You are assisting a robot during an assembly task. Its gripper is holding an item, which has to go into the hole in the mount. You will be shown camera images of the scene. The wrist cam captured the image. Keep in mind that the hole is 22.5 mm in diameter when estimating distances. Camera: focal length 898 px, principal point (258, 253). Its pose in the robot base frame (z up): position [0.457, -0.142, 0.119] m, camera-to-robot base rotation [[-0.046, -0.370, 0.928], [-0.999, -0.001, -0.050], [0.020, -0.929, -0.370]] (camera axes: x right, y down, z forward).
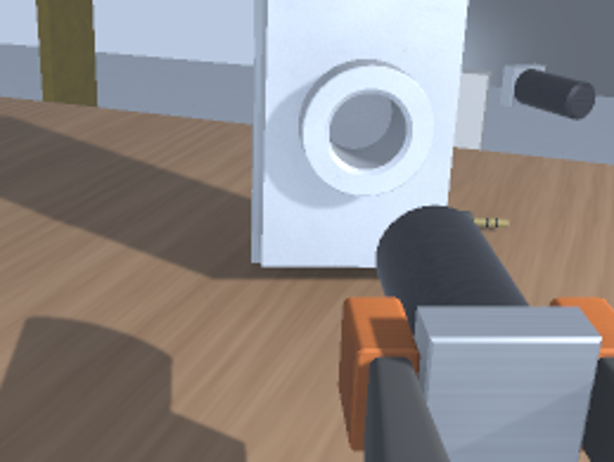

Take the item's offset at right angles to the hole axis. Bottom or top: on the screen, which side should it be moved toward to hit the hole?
top

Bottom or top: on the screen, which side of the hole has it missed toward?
bottom

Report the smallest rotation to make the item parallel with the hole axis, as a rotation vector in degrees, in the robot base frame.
[0, 2, 1]

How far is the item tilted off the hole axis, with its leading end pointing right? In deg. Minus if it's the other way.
1.4

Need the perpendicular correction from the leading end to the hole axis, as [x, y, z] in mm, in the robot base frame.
[0.0, -0.5, 4.5]

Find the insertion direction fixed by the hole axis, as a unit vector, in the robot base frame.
[1.00, 0.00, 0.00]

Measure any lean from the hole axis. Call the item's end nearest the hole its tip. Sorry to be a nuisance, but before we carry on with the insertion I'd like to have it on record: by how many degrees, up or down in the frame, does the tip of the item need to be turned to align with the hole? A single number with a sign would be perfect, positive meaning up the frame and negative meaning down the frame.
-2.1°

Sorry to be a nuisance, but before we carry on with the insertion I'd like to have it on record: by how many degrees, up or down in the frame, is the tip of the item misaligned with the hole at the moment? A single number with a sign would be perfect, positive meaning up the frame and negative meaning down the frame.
+2.1°

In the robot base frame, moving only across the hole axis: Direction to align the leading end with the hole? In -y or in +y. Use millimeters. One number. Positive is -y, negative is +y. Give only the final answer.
0.5
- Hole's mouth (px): (368, 133)
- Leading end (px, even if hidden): (428, 252)
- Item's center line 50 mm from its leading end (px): (492, 384)
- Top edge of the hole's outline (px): (370, 94)
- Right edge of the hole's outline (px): (407, 132)
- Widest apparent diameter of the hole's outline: 80 px
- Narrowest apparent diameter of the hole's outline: 75 px
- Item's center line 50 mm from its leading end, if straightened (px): (501, 373)
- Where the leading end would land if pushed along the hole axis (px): (365, 148)
